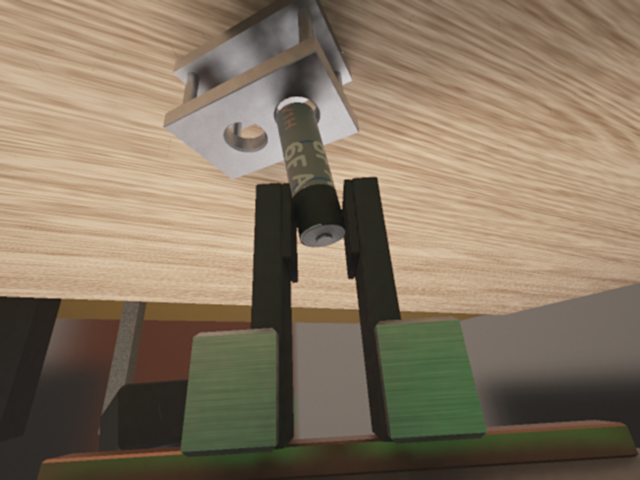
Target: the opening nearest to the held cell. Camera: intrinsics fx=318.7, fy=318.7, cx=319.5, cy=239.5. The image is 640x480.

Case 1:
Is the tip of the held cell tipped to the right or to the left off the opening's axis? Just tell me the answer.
left
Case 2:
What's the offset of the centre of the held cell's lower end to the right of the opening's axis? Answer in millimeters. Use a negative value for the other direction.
-0.6
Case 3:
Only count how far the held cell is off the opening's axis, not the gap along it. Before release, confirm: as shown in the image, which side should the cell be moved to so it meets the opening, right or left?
Right
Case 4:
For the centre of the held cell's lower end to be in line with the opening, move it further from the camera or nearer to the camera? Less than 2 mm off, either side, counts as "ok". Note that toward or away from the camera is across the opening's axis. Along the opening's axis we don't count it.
ok
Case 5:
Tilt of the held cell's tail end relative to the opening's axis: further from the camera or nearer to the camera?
nearer
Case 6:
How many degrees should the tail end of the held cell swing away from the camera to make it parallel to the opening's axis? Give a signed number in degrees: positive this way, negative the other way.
+3
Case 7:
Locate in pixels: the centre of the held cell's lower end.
[295, 118]
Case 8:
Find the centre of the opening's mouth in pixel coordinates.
[297, 116]
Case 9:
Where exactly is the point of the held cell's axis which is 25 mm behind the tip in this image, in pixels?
[308, 170]
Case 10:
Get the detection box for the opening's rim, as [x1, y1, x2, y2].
[276, 99, 318, 131]
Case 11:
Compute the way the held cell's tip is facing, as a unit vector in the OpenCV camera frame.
[-0.20, -0.87, 0.45]
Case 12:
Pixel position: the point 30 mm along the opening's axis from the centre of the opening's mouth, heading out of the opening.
[299, 183]
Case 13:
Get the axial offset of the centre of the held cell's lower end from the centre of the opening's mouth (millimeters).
2.5
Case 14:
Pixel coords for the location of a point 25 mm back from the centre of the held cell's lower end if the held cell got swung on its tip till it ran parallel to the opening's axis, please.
[297, 174]
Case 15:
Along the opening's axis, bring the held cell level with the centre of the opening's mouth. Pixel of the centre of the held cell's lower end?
[295, 112]
